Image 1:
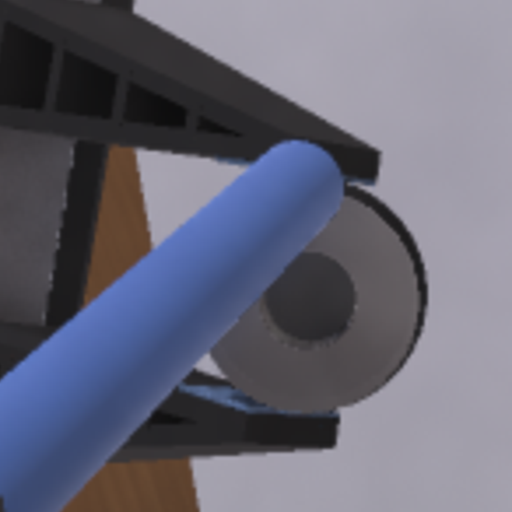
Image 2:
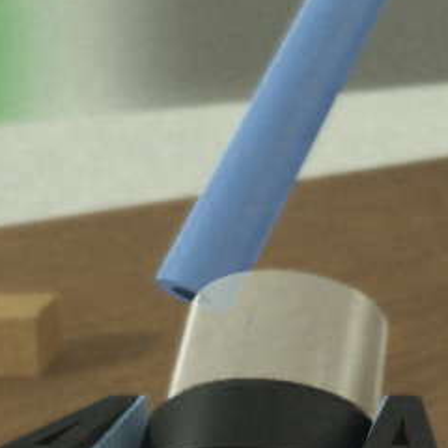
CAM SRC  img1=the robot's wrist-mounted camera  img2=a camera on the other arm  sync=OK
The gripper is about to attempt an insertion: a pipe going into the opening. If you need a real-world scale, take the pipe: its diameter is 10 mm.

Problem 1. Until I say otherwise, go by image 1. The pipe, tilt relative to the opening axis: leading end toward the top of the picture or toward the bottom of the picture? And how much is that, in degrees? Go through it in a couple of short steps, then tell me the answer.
Leading end at (299, 185)
50 mm back along its center line: (130, 348)
If it were straight, that would be at (279, 178)
The difference has a component of 170.6 px toward the bottom of the picture
At about 12.15 px/mm, that's 170.6 / 12.15 = 14.0 mm
Its back end leans asin(14.0 / 50) = 16° that way, so its leading end points toward the top of the picture
So: Up, 16°

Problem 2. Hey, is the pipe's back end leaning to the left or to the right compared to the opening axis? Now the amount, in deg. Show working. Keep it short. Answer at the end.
Leading end at (299, 185)
50 mm back along its center line: (130, 348)
If it were straight, that would be at (279, 178)
The difference has a component of 152.2 px to the left
At about 12.06 px/mm, that's 152.2 / 12.06 = 12.6 mm
Its back end leans asin(12.6 / 50) = 15° that way, so its leading end points to the right
So: Left, 15°

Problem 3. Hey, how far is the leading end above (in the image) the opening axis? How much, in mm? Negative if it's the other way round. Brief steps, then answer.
Leading end at (299, 185), opening at (307, 300)
Gap along the axis ≈ 2.0 mm
Pushed straight in, it lands at (299, 185)
Its miss has a component of 114.6 px toward the top of the picture
Scale that way ≈ 9.25 px/mm
Offset = 114.6 / 9.25 = 12.4 mm
So: 12.4
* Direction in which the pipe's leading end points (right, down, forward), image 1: [0.26, -0.19, 0.95]
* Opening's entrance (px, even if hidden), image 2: (291, 322)
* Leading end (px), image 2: (192, 296)
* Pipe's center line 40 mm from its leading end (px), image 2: (324, 41)
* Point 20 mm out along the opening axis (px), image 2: (314, 195)
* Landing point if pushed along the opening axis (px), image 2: (188, 311)

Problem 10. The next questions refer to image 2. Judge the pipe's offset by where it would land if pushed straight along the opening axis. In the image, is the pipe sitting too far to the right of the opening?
No
